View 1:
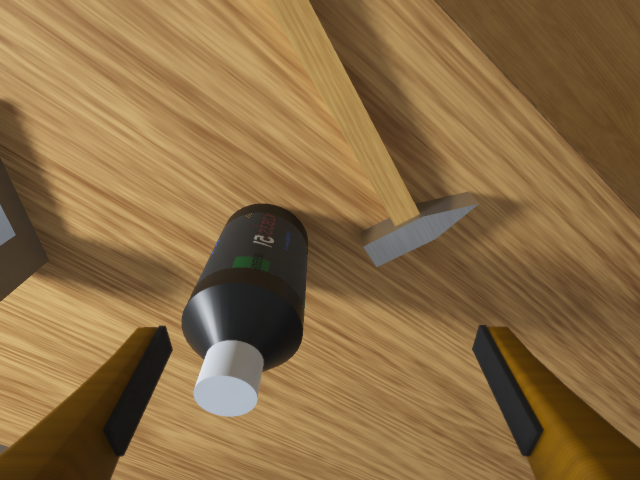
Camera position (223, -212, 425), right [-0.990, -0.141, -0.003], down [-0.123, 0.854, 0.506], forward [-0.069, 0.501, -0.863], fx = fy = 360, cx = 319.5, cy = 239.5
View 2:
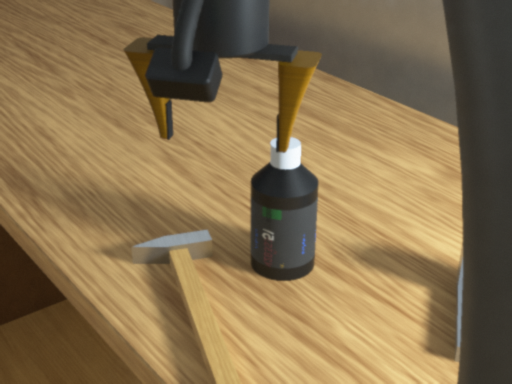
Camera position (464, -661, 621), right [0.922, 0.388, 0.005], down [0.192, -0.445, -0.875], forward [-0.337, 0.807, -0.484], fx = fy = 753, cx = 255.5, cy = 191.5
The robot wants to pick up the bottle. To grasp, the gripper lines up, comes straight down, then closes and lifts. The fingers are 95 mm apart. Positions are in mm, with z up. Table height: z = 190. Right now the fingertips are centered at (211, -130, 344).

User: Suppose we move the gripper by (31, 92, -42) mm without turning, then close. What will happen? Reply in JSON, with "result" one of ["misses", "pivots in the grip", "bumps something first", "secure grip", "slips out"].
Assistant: {"result": "misses"}

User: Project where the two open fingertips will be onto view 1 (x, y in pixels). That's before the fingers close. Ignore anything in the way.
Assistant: (151, 396) and (328, 396)

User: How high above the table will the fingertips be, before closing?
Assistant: 111 mm

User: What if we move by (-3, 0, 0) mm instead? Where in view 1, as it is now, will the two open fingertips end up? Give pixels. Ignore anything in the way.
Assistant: (180, 338) and (484, 337)

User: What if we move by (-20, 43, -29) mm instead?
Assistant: (245, 362) and (458, 362)

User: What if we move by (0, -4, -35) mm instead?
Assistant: (201, 264) and (445, 264)

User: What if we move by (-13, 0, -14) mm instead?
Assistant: (223, 312) and (497, 311)
